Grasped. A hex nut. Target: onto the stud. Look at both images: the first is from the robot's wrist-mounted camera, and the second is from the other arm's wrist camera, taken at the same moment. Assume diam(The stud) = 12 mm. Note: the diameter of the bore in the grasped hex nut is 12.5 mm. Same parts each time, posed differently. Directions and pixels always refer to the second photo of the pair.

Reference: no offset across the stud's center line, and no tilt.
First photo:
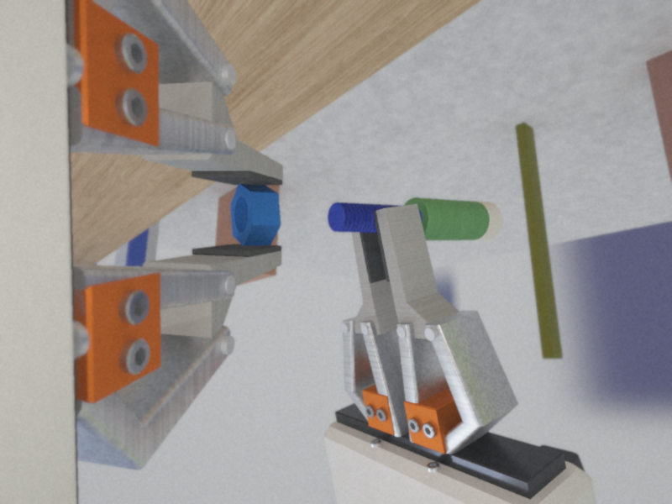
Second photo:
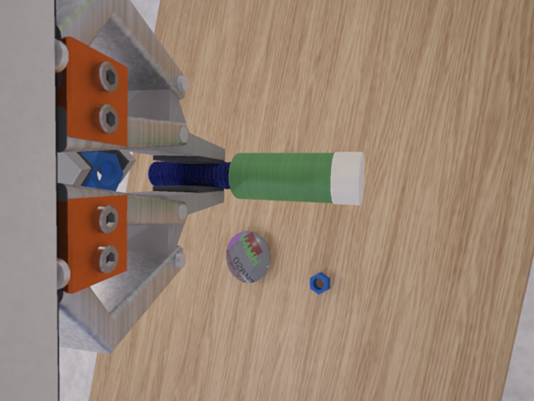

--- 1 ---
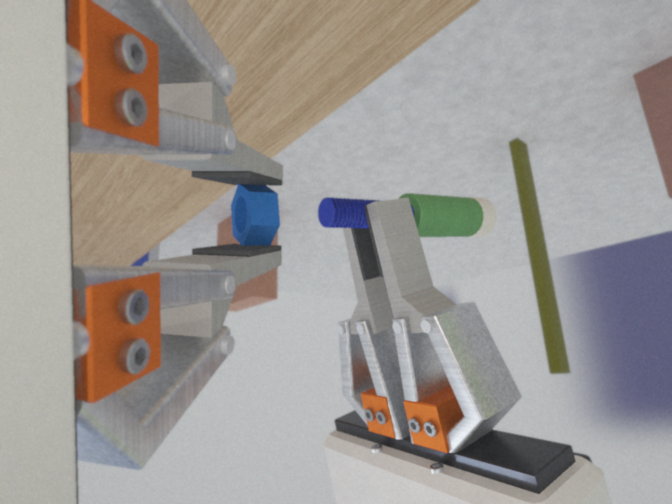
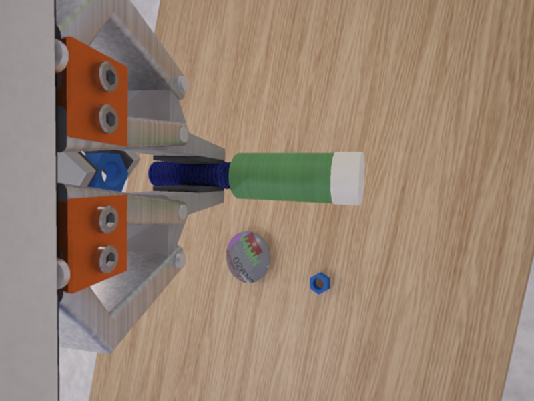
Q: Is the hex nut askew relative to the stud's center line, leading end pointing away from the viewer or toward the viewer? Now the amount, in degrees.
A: 0°
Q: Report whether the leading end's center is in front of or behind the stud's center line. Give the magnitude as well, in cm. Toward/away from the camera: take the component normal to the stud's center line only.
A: In front, 0.2 cm
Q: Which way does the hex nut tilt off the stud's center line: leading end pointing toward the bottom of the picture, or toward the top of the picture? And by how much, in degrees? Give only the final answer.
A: Up, 2°
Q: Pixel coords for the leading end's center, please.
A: (112, 173)
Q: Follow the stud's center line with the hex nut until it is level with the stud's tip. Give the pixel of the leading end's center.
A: (153, 174)
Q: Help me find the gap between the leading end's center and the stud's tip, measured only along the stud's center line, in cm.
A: 2.4 cm

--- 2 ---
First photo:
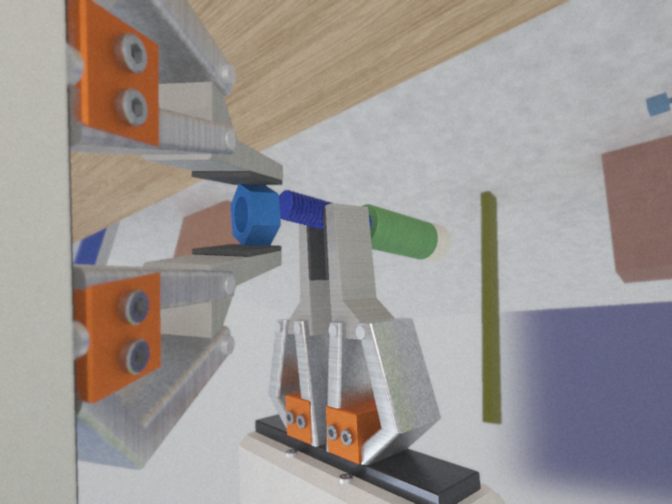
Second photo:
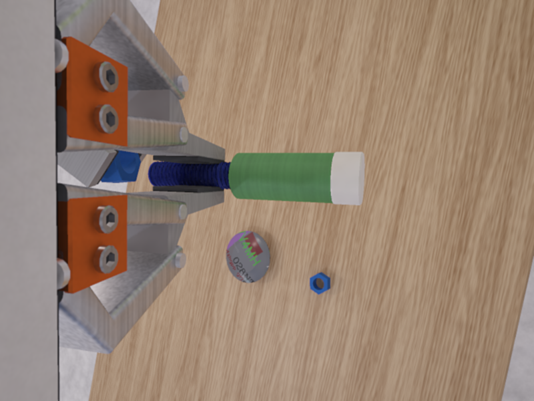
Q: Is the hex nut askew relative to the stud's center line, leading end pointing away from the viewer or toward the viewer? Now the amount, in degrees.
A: Away, 10°
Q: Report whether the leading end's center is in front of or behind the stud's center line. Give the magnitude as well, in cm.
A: In front, 0.7 cm
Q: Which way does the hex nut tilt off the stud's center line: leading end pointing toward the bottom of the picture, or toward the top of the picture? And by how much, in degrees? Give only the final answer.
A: Up, 6°
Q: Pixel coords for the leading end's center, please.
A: (128, 159)
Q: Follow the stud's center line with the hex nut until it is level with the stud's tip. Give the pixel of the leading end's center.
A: (145, 159)
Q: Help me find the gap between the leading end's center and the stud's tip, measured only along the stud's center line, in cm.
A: 0.9 cm

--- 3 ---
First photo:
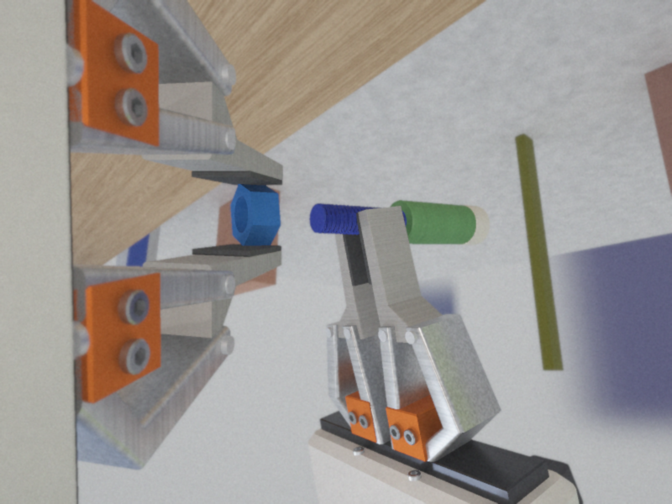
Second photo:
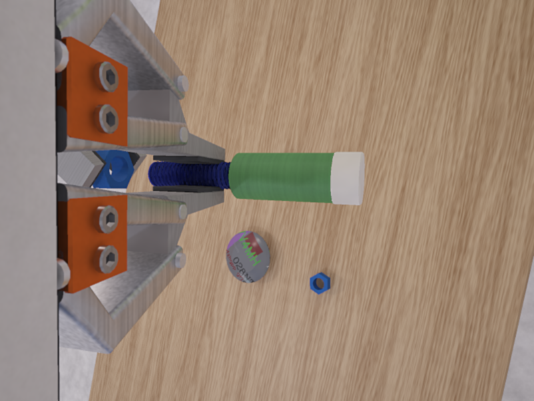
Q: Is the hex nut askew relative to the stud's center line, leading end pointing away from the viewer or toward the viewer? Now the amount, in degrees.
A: Away, 1°
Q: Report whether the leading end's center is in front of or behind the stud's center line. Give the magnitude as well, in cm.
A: 0.0 cm
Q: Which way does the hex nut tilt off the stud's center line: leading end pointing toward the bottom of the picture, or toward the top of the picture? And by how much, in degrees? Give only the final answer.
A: 0°
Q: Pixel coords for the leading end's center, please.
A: (119, 168)
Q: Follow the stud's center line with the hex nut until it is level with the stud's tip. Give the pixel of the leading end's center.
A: (155, 169)
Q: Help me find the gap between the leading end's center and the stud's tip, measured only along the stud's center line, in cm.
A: 2.1 cm

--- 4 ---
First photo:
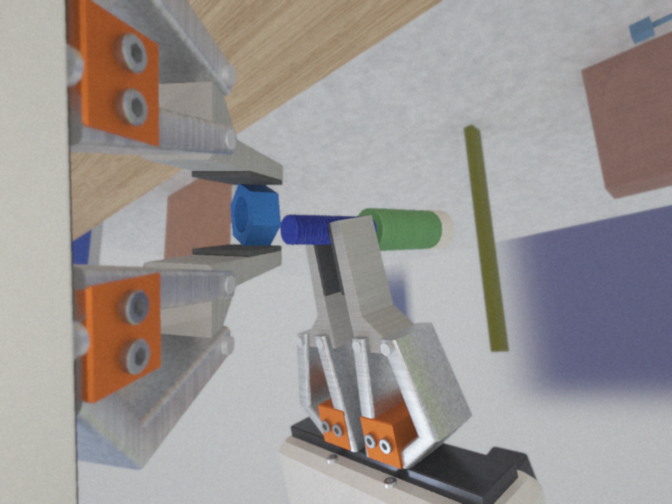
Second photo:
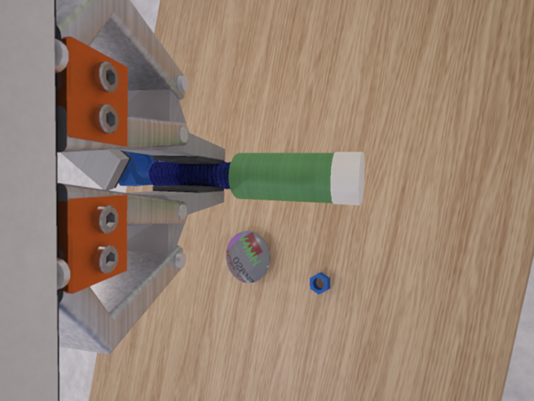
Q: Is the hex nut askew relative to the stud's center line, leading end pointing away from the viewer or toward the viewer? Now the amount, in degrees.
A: Toward, 1°
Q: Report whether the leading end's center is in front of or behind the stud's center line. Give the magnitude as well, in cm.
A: Behind, 0.5 cm
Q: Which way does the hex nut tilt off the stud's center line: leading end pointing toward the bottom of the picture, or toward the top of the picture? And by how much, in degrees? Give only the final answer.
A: Up, 6°
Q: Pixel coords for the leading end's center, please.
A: (143, 164)
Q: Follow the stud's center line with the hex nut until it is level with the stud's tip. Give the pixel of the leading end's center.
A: (161, 165)
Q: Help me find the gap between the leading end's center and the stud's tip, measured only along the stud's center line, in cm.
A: 1.1 cm
